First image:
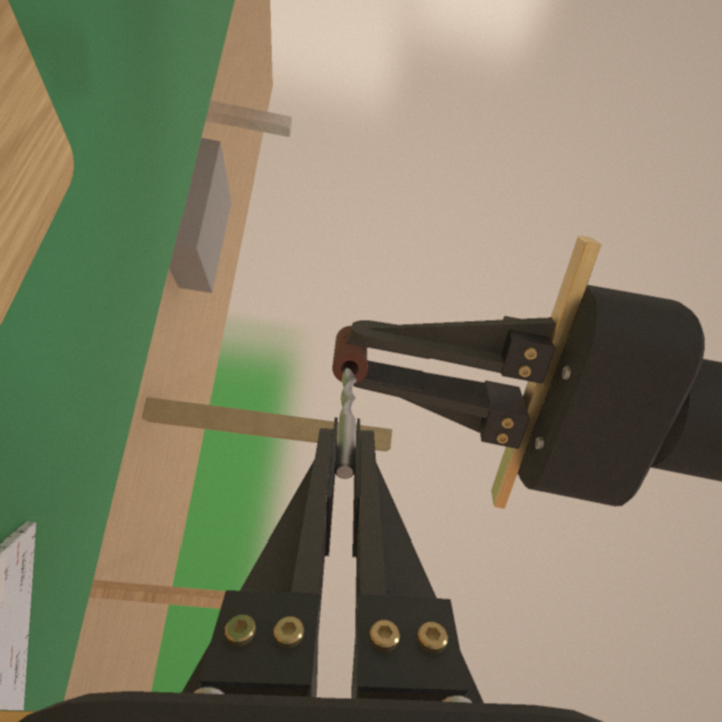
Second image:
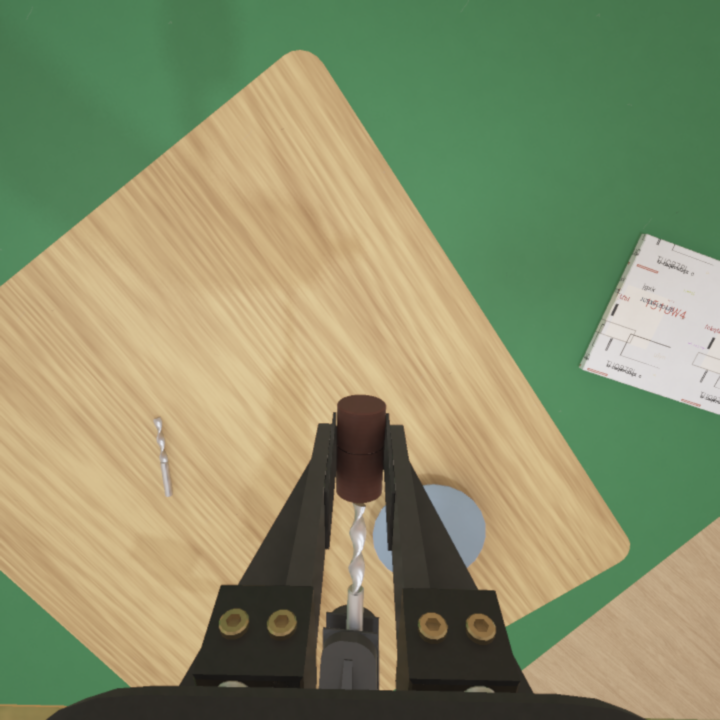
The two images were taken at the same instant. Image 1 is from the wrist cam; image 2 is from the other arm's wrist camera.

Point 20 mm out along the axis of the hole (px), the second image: (357, 540)
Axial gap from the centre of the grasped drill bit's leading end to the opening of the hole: 5.2 mm
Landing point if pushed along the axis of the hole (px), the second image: (359, 489)
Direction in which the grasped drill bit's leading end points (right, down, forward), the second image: [0.03, -0.95, -0.32]
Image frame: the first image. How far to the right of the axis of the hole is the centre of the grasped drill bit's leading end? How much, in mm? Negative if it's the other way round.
0.0
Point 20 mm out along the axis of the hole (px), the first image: (348, 391)
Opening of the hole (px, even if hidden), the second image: (359, 489)
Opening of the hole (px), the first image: (349, 368)
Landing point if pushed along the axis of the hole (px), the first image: (349, 368)
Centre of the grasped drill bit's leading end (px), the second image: (358, 503)
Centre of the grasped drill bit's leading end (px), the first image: (349, 374)
